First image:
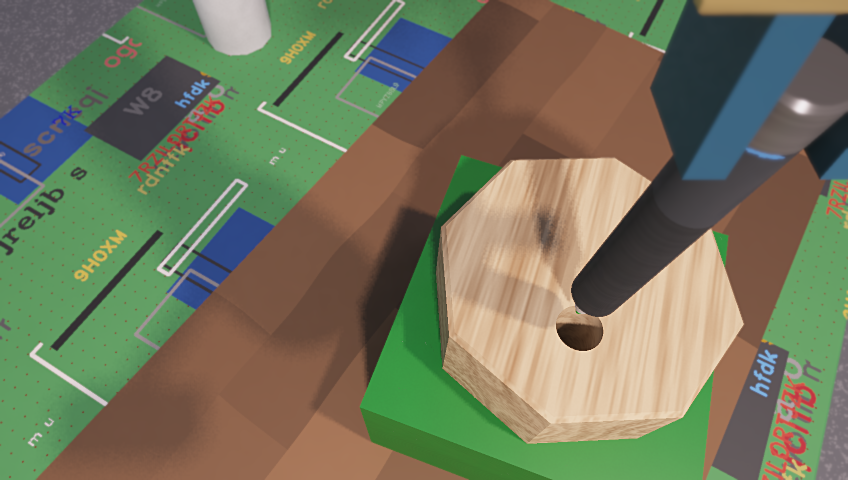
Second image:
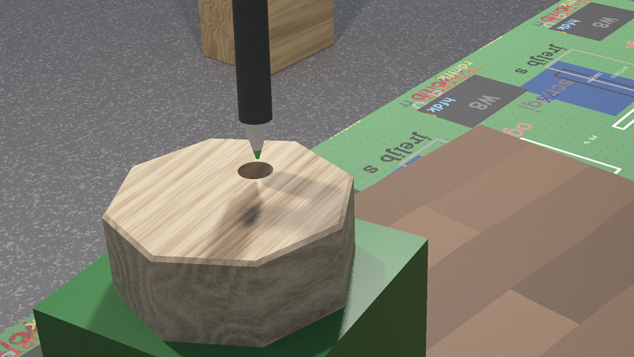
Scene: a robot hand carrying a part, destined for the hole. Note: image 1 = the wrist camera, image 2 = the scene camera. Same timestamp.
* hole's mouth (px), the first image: [579, 327]
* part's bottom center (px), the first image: [577, 311]
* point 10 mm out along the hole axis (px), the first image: [587, 317]
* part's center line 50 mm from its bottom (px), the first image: [631, 255]
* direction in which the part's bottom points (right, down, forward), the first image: [-0.03, 0.41, 0.91]
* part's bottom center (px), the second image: [257, 158]
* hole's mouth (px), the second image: [255, 170]
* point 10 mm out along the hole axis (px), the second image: [253, 151]
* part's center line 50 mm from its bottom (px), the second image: [252, 53]
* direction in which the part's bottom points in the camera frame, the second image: [0.02, 0.90, 0.43]
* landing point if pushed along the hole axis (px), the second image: [258, 173]
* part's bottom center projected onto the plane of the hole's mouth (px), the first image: [571, 319]

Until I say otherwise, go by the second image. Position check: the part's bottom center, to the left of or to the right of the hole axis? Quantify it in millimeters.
right, 1.4 mm

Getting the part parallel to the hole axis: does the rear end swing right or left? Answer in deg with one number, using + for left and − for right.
1

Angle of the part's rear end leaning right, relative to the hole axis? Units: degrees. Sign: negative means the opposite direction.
1

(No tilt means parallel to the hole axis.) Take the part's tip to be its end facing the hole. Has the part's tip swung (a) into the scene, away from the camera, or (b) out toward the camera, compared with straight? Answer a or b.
b

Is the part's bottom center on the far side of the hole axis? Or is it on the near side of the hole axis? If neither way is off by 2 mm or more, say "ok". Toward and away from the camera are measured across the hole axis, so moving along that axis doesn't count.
near side

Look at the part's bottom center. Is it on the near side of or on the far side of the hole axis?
near side

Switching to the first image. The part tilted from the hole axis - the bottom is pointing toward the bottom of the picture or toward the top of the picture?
up
